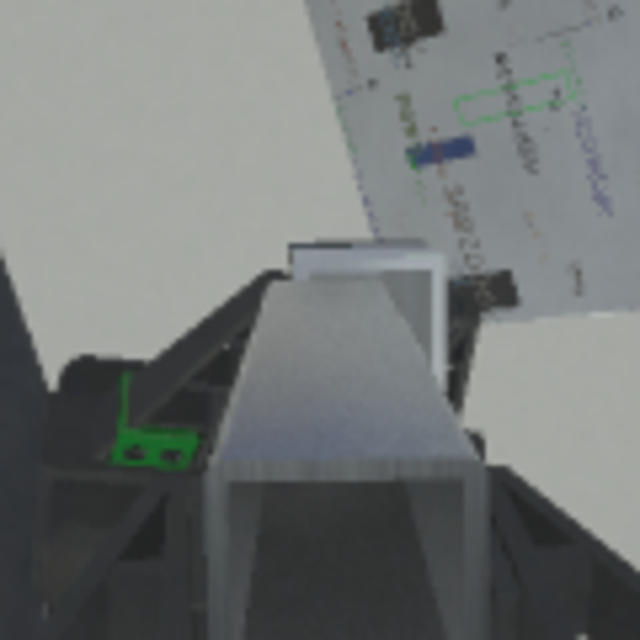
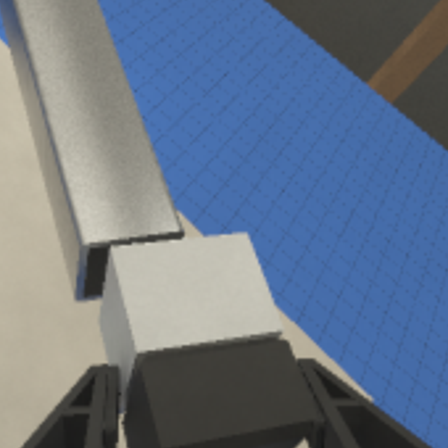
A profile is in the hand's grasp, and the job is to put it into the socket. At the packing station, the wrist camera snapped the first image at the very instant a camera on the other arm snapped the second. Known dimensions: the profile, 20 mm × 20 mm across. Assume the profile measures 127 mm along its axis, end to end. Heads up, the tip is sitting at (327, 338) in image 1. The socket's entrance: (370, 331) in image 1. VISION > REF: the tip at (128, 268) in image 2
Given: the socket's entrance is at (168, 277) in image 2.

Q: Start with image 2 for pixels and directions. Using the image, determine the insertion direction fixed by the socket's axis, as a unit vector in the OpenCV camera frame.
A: [0.25, 0.84, -0.48]

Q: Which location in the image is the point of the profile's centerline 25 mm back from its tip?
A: (97, 171)

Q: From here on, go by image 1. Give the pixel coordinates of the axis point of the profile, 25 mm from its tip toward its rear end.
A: (329, 362)

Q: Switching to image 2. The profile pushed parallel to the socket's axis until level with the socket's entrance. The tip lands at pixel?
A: (131, 280)

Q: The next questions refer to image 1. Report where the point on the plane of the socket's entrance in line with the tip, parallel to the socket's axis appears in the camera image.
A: (326, 336)

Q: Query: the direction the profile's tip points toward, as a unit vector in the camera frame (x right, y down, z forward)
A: [0.05, -0.15, 0.99]

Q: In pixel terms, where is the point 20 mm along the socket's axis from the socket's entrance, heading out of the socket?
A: (381, 348)

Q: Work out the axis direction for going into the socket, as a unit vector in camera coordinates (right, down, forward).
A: [0.01, -0.15, 0.99]

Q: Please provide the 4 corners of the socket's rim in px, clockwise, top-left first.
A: (309, 272), (431, 270), (431, 389), (311, 391)

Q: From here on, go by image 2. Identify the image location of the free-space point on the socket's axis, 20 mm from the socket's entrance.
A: (144, 198)

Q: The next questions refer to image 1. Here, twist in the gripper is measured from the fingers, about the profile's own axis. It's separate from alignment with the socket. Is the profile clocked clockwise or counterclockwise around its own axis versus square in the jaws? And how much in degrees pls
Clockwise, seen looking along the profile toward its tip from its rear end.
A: 0 degrees

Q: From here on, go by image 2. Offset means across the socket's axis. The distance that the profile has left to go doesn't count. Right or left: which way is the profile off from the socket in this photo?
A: It's off to the left.

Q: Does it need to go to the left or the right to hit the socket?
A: right
